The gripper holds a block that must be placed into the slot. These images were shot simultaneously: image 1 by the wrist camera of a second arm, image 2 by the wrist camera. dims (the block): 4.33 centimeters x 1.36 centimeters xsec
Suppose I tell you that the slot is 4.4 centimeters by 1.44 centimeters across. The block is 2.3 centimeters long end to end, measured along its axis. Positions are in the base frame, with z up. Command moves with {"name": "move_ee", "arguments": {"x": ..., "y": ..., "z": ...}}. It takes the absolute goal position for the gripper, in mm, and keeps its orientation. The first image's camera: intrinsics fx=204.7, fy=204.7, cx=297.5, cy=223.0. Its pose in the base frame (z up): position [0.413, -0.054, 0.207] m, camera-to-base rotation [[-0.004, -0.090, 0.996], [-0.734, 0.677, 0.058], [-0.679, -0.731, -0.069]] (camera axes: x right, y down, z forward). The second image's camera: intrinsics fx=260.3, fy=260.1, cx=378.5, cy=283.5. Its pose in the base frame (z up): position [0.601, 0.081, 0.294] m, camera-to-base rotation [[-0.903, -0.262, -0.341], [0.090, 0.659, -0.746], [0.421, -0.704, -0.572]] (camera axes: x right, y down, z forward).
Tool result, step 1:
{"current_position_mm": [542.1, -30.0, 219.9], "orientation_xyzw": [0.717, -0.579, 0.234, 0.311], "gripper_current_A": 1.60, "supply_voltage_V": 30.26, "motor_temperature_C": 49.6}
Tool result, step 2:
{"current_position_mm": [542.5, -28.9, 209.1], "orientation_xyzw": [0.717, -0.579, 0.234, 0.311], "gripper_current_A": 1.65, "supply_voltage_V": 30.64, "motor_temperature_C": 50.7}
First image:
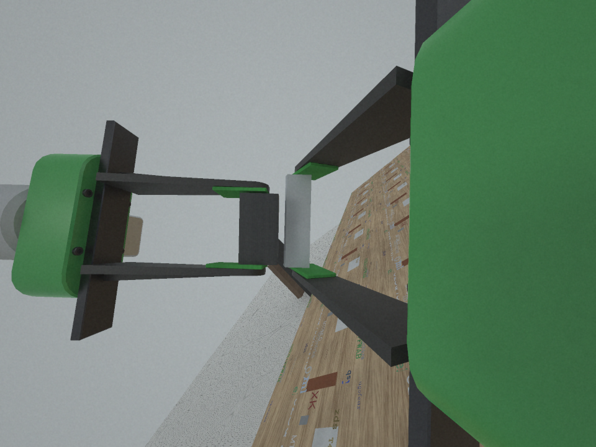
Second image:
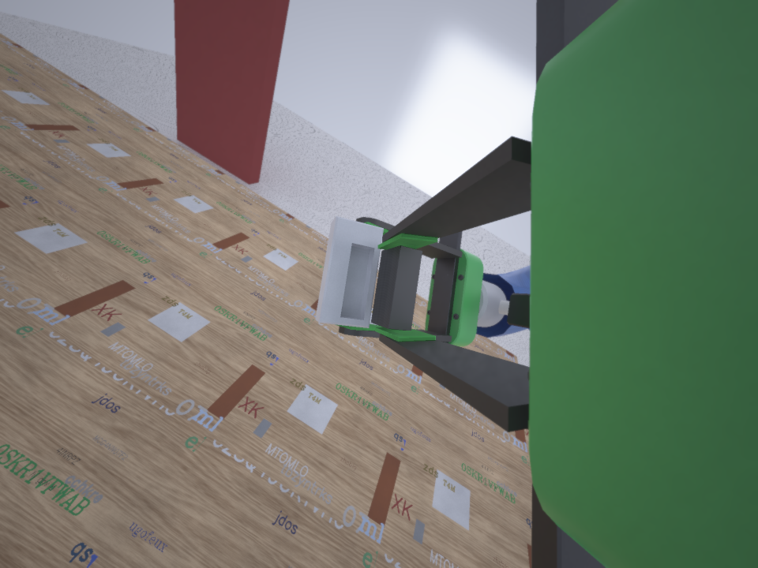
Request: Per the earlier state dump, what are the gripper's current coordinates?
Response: [542.5, -28.9, 209.1]
